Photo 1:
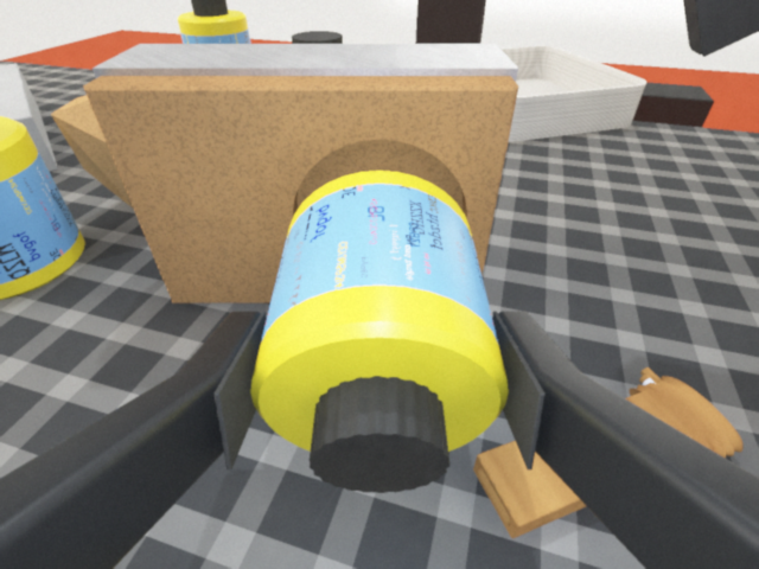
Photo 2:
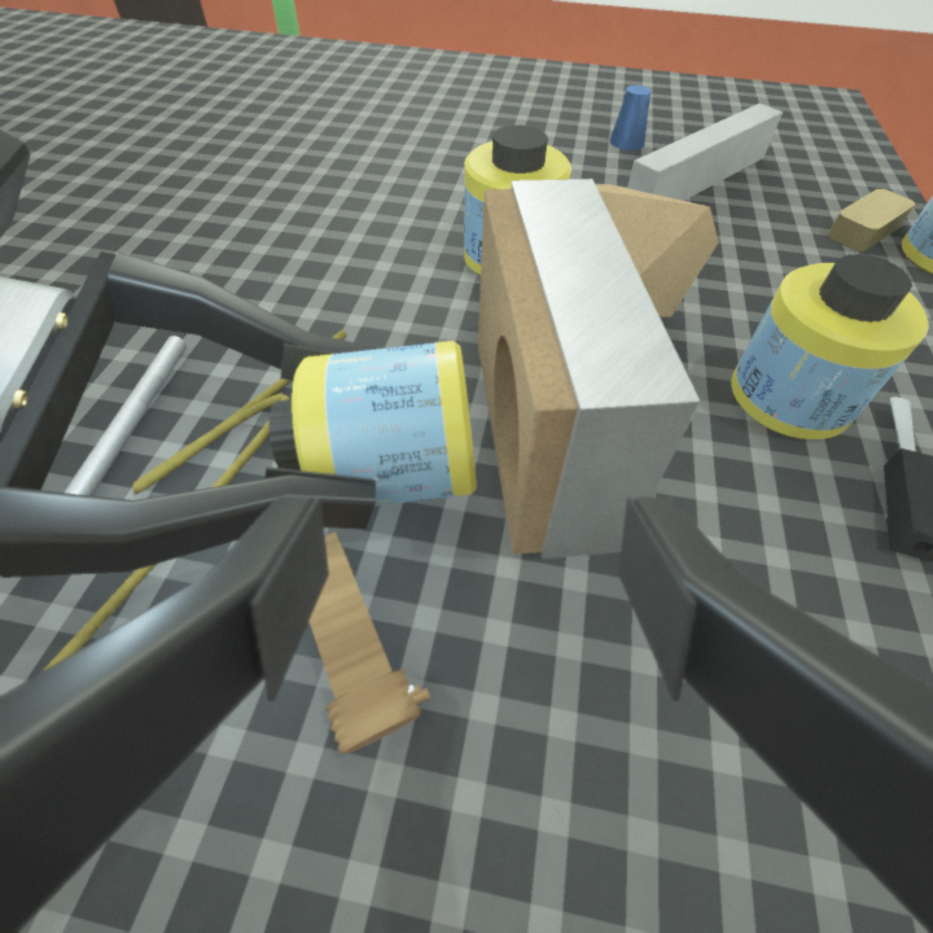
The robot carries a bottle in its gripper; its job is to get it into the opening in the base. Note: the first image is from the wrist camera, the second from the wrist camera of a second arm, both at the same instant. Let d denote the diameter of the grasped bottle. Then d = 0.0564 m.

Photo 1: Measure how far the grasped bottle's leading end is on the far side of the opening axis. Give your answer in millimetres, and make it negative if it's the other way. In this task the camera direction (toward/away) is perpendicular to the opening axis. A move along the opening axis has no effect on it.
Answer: 0
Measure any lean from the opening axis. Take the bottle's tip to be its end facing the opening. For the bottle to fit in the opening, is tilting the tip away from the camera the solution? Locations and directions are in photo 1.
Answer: Yes
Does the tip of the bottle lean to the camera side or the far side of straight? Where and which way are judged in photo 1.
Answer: It leans to the camera side, by 4°.
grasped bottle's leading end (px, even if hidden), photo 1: (379, 248)
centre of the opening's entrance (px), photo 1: (379, 224)
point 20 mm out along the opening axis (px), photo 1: (379, 259)
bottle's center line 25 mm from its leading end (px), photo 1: (379, 307)
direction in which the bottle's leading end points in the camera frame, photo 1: [0.00, -0.70, 0.71]
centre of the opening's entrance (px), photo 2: (505, 415)
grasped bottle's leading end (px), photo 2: (467, 418)
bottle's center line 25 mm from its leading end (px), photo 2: (400, 425)
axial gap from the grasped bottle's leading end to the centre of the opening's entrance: 14 mm
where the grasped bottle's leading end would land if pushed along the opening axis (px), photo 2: (505, 415)
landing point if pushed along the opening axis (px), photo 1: (379, 224)
